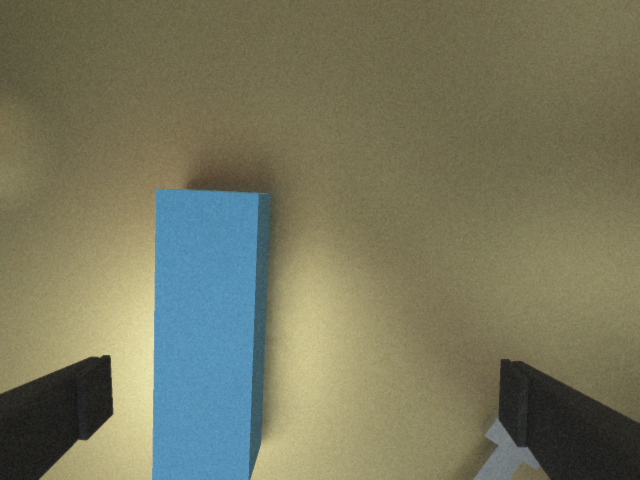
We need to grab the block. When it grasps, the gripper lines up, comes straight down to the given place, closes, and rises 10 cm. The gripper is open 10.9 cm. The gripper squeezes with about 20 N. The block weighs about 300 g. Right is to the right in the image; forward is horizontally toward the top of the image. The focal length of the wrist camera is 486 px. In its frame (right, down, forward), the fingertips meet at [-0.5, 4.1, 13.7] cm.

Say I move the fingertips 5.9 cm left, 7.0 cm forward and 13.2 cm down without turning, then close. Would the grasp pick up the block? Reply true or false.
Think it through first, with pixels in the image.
Open fingertips: [112, 162] and [312, 161]
Their height above the table: 1.9 cm
Way in: clear.
Between the pads: nothing. They close 0.6 cm to the side of it.
Answer: false

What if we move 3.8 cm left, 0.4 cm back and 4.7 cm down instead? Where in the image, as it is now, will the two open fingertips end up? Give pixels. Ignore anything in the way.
[73, 344] and [356, 346]

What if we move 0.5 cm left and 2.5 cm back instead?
[99, 465] and [476, 472]

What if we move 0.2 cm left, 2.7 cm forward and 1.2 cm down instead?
[121, 282] and [482, 283]

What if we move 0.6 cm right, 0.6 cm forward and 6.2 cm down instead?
[196, 310] and [464, 311]
